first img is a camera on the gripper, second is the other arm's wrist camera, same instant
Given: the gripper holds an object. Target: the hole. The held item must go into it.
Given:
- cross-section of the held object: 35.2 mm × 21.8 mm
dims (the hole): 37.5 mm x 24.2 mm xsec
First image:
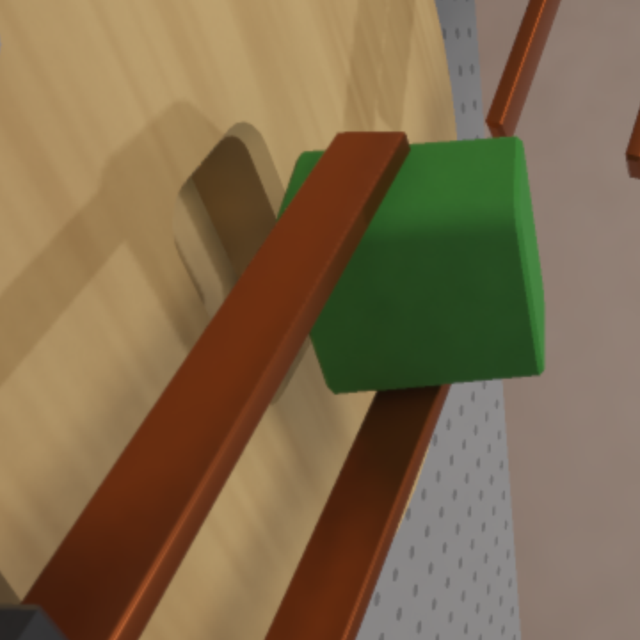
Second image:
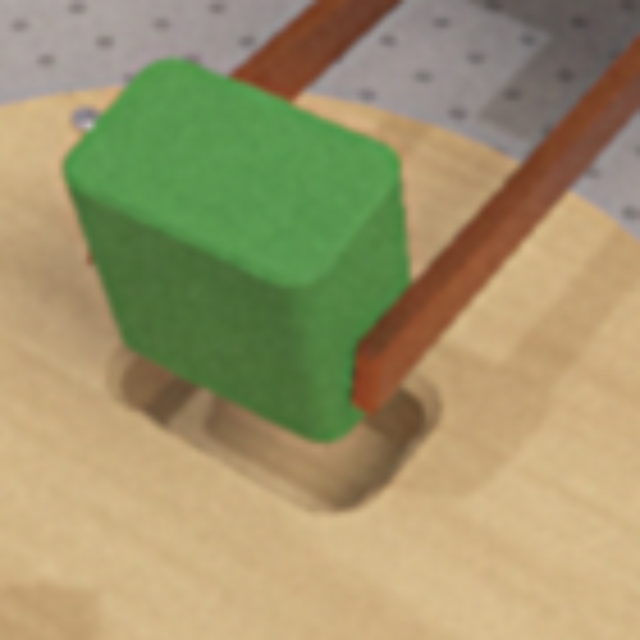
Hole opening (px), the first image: (257, 267)
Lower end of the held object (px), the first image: (316, 275)
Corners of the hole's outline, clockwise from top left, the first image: (249, 121), (323, 305), (265, 409), (171, 217)
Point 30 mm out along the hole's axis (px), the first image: (445, 267)
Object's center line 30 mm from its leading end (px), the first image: (512, 259)
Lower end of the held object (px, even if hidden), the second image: (266, 335)
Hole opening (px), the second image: (272, 389)
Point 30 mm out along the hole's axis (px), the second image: (281, 219)
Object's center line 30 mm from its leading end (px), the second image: (231, 180)
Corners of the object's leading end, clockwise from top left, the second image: (206, 230), (422, 331), (333, 451), (115, 340)
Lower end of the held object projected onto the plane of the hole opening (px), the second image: (264, 383)
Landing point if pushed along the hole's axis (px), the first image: (260, 275)
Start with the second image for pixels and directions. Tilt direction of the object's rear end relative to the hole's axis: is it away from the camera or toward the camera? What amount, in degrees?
Toward, 8 deg
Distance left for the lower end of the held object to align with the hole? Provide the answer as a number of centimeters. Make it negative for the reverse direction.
-0.11
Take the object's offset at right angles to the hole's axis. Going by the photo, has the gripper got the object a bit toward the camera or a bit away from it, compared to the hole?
A bit away from the camera, 1.0 mm.
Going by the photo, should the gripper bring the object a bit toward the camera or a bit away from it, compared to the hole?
A bit toward the camera, 1.0 mm.
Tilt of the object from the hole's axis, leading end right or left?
Right
